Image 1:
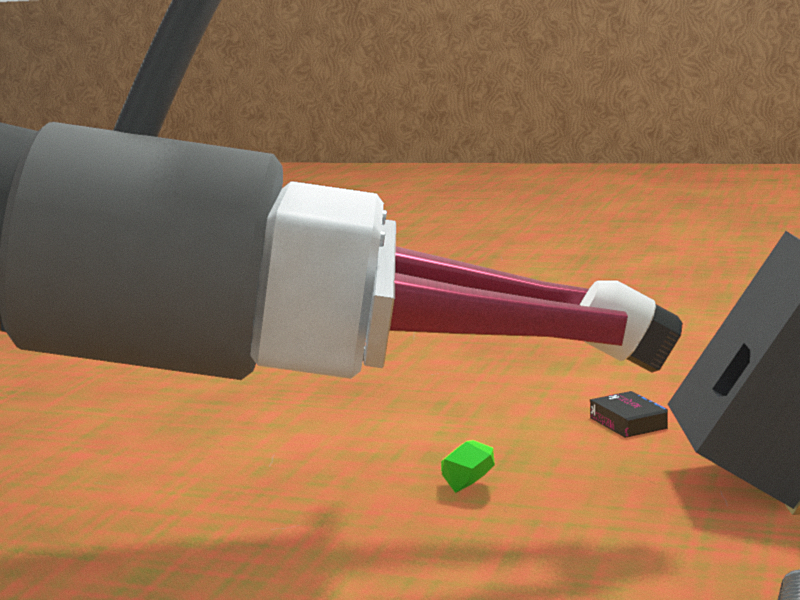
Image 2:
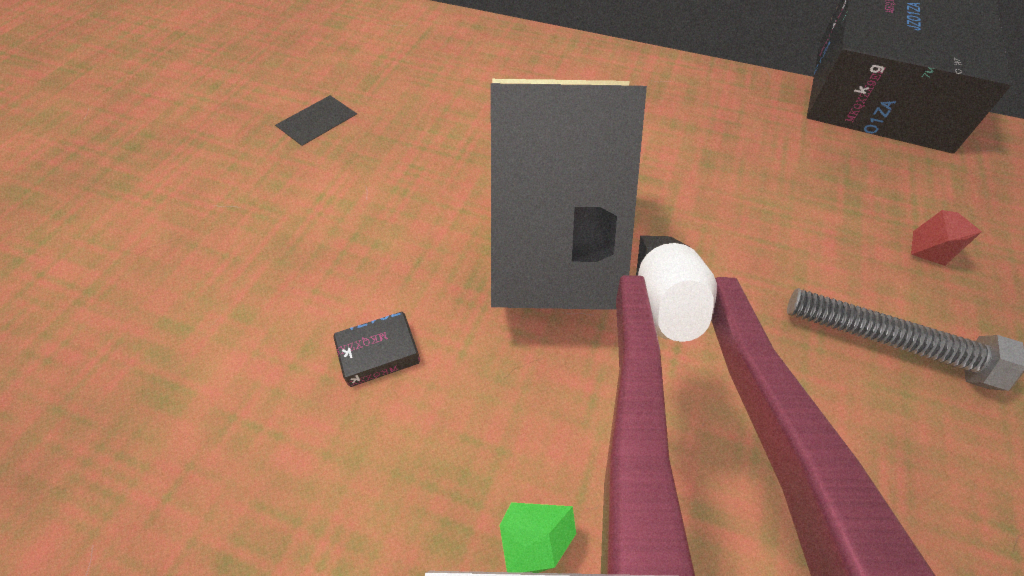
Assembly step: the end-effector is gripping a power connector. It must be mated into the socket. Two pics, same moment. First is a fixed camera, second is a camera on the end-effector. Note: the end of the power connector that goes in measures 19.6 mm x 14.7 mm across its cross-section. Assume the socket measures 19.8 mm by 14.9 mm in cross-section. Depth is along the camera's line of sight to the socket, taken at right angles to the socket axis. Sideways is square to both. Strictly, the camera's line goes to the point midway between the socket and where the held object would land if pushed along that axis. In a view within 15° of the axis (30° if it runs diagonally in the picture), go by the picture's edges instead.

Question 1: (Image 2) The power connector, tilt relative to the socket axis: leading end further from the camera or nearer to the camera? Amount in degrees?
Nearer, 1°

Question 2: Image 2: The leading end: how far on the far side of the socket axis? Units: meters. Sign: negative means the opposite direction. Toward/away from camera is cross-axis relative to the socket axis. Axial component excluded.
0.0105

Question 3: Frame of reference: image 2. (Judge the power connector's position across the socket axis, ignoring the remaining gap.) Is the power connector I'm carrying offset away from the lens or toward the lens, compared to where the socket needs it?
It's offset away from the lens.

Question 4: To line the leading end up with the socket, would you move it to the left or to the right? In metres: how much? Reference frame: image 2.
Left, 0.0130 m

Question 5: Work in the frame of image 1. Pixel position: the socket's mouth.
(733, 372)

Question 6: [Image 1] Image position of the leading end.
(667, 346)

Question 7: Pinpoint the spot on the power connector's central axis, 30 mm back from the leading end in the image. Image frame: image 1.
(588, 304)

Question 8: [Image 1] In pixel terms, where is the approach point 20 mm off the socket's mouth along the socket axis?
(684, 343)

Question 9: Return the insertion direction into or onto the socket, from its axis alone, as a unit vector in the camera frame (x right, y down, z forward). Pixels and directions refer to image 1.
[0.86, 0.49, 0.13]

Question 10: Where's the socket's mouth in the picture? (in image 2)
(594, 235)

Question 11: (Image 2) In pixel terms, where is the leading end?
(661, 267)

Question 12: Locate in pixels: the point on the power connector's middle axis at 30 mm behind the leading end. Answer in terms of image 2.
(684, 310)

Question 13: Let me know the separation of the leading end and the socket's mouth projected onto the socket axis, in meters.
0.0302 m

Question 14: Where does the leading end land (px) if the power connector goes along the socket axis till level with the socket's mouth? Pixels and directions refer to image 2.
(641, 240)

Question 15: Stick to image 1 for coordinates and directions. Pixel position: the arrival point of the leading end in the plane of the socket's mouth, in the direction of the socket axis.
(742, 391)
